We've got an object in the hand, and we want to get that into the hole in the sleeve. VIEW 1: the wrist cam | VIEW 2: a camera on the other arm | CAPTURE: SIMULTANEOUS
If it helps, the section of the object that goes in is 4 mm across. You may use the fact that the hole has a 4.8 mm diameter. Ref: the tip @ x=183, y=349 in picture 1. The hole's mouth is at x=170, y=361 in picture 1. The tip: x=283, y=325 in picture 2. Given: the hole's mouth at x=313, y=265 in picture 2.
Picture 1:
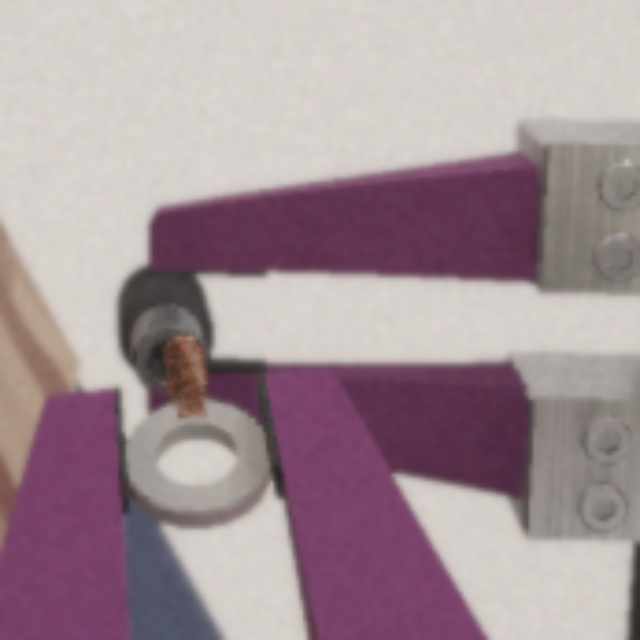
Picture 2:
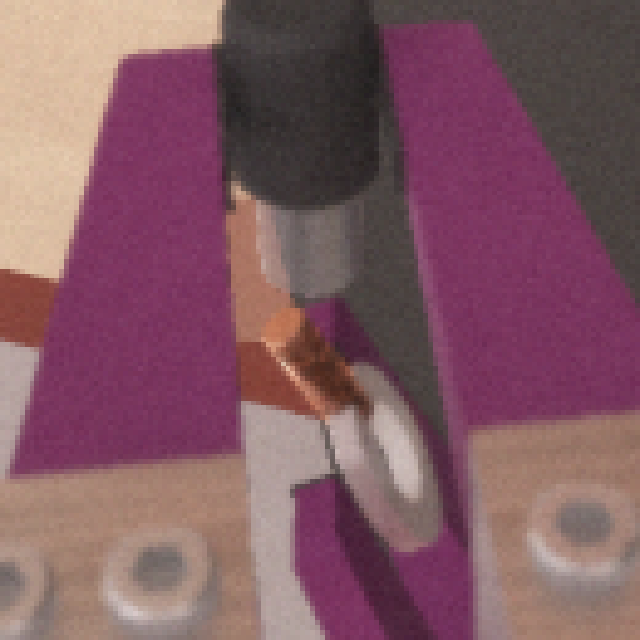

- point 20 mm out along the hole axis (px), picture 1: x=179, y=424
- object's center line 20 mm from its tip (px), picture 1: x=201, y=498
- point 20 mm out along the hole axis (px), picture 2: x=327, y=463
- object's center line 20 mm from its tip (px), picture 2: x=412, y=495
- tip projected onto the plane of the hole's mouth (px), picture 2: x=279, y=278
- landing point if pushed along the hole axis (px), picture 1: x=181, y=337
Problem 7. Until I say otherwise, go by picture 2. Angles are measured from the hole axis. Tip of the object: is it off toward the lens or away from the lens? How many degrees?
Away from the lens, 2°
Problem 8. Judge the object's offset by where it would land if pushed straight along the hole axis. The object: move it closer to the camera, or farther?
Farther
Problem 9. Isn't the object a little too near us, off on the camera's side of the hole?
Yes
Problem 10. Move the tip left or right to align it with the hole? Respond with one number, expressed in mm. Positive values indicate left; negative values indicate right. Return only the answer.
-2.7
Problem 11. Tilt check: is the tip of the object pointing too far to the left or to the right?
left
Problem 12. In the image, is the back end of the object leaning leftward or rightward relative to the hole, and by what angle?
Rightward, 27°
